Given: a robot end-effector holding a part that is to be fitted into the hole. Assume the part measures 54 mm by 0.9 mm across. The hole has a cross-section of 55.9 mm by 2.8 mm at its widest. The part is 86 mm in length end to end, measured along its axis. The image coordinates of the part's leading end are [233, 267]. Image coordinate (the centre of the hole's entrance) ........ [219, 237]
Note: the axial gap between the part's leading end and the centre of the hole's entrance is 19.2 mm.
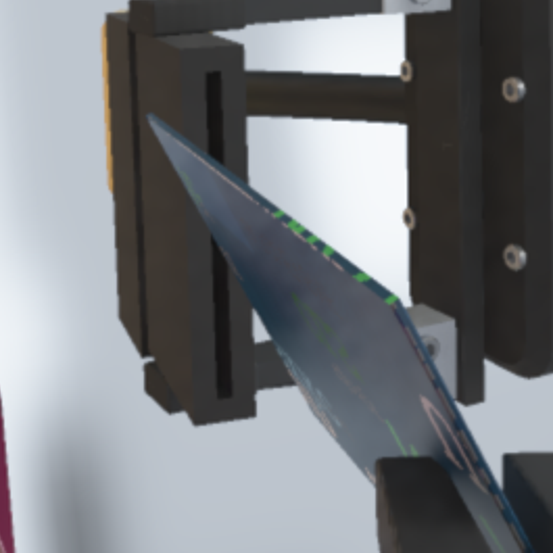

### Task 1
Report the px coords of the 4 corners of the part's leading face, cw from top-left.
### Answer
[149, 123], [155, 120], [313, 402], [308, 406]
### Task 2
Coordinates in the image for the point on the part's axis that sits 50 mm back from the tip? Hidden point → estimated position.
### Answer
[364, 402]
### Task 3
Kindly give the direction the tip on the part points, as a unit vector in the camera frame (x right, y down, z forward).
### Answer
[-0.23, -0.08, 0.97]
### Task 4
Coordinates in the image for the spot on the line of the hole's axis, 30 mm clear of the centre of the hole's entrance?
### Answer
[277, 293]
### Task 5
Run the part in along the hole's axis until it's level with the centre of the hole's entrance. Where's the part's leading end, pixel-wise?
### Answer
[200, 233]
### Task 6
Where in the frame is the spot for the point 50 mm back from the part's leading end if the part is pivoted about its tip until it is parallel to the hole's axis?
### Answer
[369, 403]
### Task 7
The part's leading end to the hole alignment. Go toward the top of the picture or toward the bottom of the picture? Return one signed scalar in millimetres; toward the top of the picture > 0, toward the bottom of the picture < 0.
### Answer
-0.9
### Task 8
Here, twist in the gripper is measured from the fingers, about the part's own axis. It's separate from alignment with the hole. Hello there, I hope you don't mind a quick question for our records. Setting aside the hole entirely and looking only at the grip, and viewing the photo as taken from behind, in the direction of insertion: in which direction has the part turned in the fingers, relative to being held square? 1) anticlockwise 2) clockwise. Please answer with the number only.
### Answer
1
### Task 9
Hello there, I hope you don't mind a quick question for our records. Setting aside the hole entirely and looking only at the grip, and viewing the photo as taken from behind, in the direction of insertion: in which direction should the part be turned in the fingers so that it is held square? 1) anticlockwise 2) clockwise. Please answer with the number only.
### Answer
2
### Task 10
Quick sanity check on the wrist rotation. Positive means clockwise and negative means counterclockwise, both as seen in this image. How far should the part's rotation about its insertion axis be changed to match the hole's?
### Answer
27°
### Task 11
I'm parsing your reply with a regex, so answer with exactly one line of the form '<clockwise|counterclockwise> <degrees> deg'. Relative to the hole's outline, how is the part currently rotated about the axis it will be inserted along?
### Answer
counterclockwise 27 deg
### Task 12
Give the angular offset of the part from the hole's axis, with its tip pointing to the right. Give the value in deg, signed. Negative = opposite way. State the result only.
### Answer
1
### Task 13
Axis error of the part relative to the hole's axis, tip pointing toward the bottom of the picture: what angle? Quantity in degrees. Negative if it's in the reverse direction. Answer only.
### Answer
0
